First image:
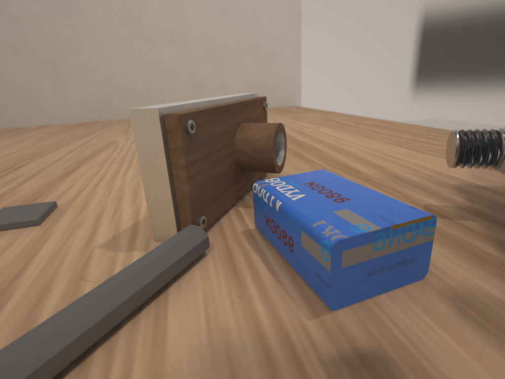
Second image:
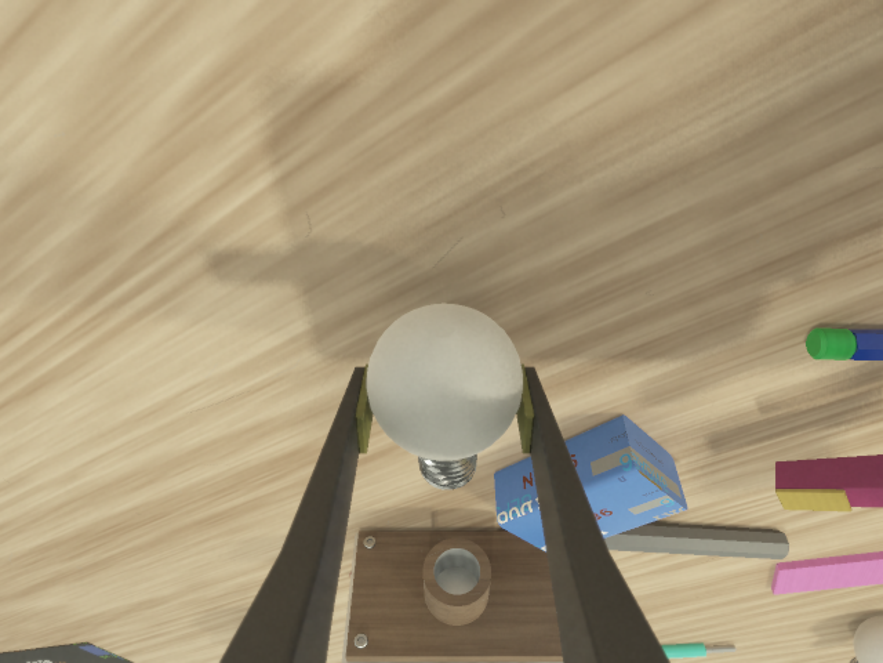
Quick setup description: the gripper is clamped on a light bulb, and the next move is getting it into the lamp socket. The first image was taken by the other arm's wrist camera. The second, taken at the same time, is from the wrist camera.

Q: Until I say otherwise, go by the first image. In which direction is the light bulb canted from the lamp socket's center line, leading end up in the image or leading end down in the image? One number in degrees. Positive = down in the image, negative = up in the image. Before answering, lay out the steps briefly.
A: Leading end at (450, 149)
10 mm back along its center line: (478, 149)
If it were straight, that would be at (478, 149)
The difference has a component of 0.5 px up in the image
At about 2.39 px/mm, that's 0.5 / 2.39 = 0.2 mm
Its back end leans asin(0.2 / 10) = 1° that way, so its leading end points down in the image
Answer: +1

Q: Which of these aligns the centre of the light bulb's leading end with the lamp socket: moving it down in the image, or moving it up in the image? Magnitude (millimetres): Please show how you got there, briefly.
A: Leading end at (450, 149), lamp socket at (280, 148)
Gap along the axis ≈ 76.1 mm
Pushed straight in, it lands at (282, 145)
Its miss has a component of 3.0 px up in the image
Scale that way ≈ 1.94 px/mm
Offset = 3.0 / 1.94 = 1.5 mm
Answer: down, 1.5 mm

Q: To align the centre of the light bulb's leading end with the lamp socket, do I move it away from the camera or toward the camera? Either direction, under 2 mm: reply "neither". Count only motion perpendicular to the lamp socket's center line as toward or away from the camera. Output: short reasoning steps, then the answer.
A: The first image: leading end at (450, 149), lamp socket at (280, 148)
The second image: leading end at (447, 464), lamp socket at (457, 570)
Let g be the gap along the axis, d the offset away from the first image's camera, and s the offset downward in the first image
s ≈ -1.6 mm
In the first image it looks 74.2 mm out along the axis: 0.96 g + 0.27 d = 74.2
In the second image it looks -3.7 mm across the axis (right is positive): -0.99 d + 0.17 s = -3.7
Solving: g = 76.3 mm, d = 3.5 mm
Answer: toward

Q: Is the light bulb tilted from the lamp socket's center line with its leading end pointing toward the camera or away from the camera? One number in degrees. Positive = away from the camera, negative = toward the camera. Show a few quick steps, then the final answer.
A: If it were straight, the light bulb would be seen about 102° from end-on
It's seen about 104° from end-on
Its back end leans 104 - 102 = 2° away from the camera, so its leading end points toward the camera
Answer: -2

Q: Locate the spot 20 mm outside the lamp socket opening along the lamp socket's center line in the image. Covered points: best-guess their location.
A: (319, 149)

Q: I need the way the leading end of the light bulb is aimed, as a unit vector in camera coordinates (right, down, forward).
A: [-0.94, -0.05, 0.34]

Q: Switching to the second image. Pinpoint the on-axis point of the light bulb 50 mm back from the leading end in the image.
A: (443, 350)

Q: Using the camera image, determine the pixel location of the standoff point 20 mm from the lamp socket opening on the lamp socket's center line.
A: (457, 547)

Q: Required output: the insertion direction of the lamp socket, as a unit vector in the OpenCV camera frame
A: [0.00, 0.70, 0.72]

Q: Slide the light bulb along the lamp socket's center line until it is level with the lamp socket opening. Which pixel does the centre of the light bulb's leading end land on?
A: (447, 572)
